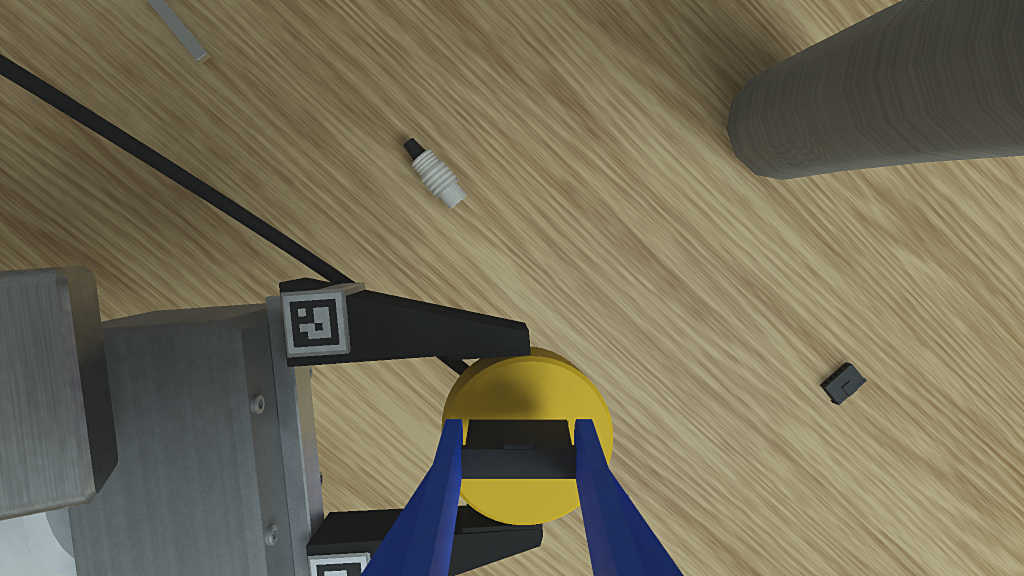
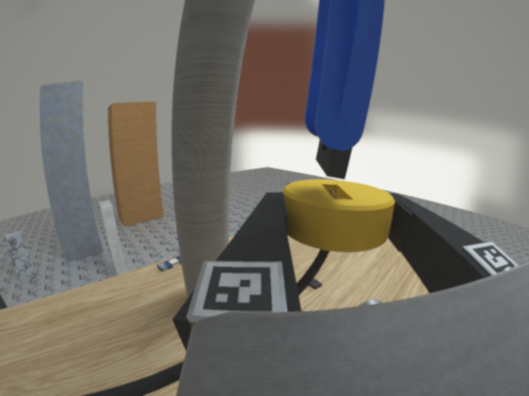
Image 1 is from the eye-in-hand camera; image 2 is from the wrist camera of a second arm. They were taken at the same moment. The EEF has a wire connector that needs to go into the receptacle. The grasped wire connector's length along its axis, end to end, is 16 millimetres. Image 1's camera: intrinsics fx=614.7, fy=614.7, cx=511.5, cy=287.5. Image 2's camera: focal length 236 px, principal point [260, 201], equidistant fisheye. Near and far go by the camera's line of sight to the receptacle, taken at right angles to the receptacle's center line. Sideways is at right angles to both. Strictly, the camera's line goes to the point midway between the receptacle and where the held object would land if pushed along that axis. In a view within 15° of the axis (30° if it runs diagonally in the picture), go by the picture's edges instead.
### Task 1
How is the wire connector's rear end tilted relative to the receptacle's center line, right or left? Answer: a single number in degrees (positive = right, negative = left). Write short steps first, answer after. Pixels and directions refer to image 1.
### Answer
Leading end at [518, 431]
10 mm back along its center line: [518, 450]
If it were straight, that would be at [523, 445]
The difference has a component of 6.7 px left
At about 4.35 px/mm, that's 6.7 / 4.35 = 1.5 mm
Its rear end leans asin(1.5 / 10) = 9° that way, so its leading end points right
Answer: -9
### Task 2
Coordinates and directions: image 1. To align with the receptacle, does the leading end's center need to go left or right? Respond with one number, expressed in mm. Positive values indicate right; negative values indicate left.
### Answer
+0.5
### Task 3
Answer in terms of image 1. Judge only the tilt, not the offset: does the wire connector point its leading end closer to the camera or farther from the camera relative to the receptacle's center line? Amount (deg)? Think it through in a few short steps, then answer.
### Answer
Leading end at [518, 431]
10 mm back along its center line: [518, 450]
If it were straight, that would be at [523, 445]
The difference has a component of 3.6 px farther from the camera
At about 4.17 px/mm, that's 3.6 / 4.17 = 0.9 mm
Its rear end leans asin(0.9 / 10) = 5° that way, so its leading end points closer to the camera
Answer: closer, 5 deg
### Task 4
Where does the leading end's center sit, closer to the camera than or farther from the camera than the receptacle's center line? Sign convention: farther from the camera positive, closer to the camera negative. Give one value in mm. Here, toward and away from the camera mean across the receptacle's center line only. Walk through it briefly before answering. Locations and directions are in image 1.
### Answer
Image 1: leading end at [518, 431], receptacle at [521, 435]
Image 2: leading end at [328, 168], receptacle at [335, 190]
Let g be the gap along the axis, d the offset away from image 1's camera, and s the offset to the right in image 1
s ≈ -0.5 mm
In image 1 it looks -1.3 mm out along the axis: 0.34 g + 0.94 d = -1.3
In image 2 it looks 7.9 mm out along the axis: 0.98 g + 0.13 d + 0.18 s = 7.9
Solving: g = 8.8 mm, d = -4.6 mm
Answer: -4.6
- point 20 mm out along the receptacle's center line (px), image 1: [533, 464]
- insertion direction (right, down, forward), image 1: [-0.11, -0.08, 0.99]
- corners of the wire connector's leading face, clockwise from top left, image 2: [315, 160], [330, 163], [344, 180], [325, 176]
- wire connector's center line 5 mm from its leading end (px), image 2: [331, 156]
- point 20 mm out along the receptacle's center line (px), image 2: [339, 139]
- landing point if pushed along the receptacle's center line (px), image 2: [326, 191]
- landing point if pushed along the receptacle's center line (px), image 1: [513, 420]
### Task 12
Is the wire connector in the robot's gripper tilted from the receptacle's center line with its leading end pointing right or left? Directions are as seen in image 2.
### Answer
left
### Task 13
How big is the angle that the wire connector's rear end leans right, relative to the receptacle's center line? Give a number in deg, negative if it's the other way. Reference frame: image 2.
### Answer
+9
